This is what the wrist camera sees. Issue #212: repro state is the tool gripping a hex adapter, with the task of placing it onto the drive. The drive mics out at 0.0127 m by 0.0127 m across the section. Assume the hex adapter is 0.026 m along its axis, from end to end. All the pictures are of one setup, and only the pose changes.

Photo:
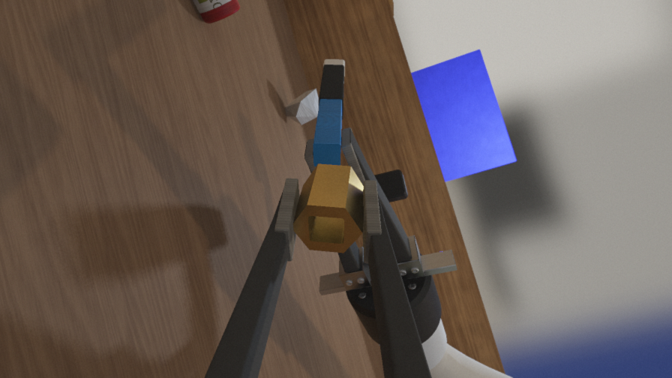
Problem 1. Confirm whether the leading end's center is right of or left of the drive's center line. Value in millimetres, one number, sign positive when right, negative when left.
4
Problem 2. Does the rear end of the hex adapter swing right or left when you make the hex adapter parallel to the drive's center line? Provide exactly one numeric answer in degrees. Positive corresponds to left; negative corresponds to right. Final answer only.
-5
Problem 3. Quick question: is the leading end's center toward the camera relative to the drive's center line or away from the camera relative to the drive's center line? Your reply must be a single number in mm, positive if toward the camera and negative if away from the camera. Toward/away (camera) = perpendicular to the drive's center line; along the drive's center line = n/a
-2
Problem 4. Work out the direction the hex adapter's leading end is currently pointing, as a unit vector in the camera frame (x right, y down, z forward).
[0.11, -0.61, 0.78]
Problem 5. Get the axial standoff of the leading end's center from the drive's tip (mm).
20

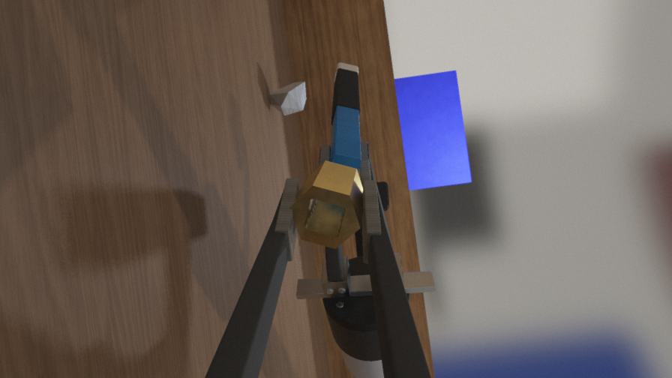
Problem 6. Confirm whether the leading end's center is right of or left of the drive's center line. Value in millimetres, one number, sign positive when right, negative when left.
-4
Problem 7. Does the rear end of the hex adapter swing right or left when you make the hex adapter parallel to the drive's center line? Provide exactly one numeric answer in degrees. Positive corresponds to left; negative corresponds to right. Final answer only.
-7
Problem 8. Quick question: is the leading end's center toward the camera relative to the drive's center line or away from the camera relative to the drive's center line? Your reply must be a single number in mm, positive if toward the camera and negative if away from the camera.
-1
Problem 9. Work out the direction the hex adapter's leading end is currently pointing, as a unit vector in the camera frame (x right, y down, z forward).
[0.15, -0.41, 0.90]
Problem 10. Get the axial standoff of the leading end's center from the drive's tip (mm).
14

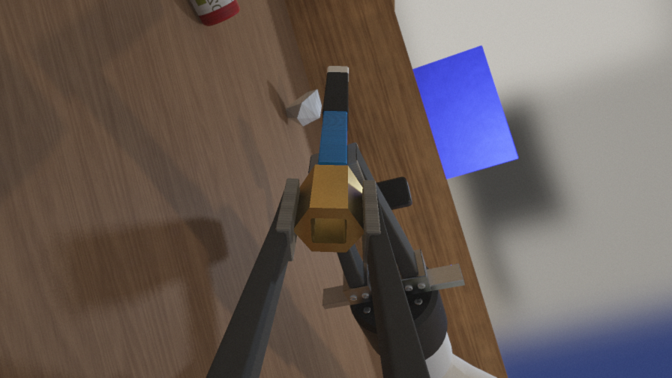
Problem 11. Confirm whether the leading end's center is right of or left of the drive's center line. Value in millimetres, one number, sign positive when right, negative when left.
0
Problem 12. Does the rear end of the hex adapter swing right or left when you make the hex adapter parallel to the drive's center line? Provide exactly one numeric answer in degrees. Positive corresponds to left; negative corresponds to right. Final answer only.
0
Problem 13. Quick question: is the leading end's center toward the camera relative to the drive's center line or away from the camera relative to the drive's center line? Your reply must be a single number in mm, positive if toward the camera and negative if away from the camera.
0
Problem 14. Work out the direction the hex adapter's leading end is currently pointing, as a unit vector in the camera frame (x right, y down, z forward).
[0.03, -0.63, 0.77]
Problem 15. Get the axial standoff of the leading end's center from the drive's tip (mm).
9
